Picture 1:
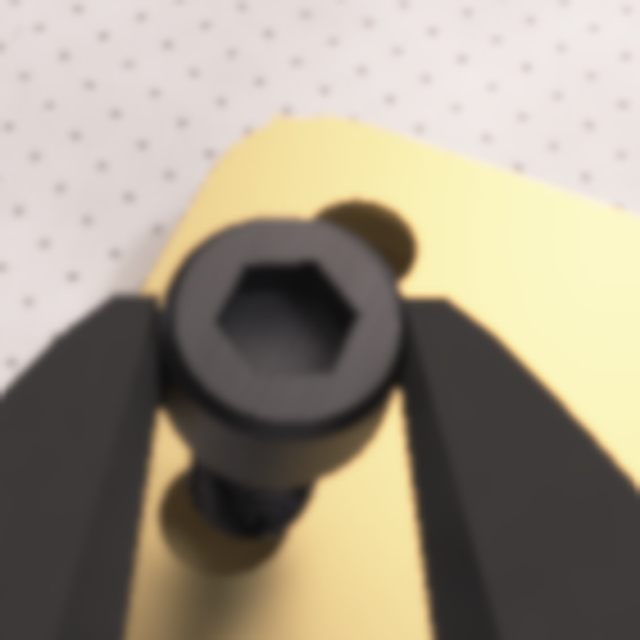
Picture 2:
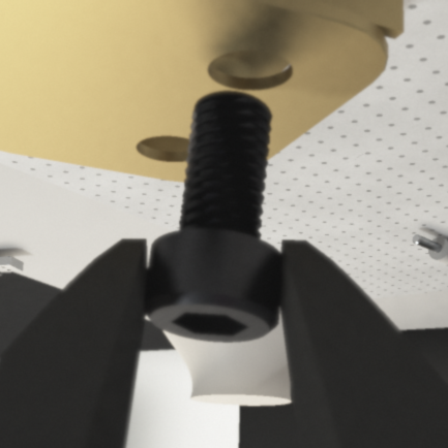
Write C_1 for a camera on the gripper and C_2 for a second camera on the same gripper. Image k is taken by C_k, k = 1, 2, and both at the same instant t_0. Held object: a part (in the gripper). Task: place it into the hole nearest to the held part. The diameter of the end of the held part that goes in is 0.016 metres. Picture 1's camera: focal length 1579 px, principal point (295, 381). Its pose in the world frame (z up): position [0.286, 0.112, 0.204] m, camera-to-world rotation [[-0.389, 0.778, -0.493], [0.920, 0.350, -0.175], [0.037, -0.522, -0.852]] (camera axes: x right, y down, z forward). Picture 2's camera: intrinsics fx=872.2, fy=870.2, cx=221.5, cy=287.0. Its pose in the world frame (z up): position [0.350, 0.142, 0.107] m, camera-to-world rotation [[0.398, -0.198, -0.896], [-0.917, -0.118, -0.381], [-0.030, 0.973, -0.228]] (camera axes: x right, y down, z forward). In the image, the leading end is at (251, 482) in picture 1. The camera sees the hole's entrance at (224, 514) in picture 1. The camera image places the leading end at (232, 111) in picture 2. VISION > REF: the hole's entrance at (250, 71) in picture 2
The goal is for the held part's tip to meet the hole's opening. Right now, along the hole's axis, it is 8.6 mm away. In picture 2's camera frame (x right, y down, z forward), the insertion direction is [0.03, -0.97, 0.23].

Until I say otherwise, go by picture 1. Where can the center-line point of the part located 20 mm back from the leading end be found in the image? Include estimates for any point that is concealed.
(265, 418)
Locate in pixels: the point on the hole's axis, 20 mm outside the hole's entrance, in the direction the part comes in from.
(224, 436)
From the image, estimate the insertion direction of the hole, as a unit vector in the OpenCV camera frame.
[-0.04, 0.52, 0.85]
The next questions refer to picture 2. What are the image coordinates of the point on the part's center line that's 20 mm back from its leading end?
(222, 201)
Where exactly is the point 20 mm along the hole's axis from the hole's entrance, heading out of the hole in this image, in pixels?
(247, 165)
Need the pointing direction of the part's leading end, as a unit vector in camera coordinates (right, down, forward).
[0.10, -0.93, 0.34]
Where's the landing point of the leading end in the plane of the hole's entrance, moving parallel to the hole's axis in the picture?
(233, 71)
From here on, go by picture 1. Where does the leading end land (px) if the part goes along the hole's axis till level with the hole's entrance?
(250, 514)
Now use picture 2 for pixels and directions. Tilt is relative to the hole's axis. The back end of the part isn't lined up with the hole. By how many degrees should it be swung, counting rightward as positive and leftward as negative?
+4°
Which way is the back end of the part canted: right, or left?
It's canted left.
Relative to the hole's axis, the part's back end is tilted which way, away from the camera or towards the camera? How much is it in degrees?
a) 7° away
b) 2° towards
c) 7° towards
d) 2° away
c
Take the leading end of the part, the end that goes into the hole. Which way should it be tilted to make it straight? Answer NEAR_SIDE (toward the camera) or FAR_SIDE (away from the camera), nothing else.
NEAR_SIDE
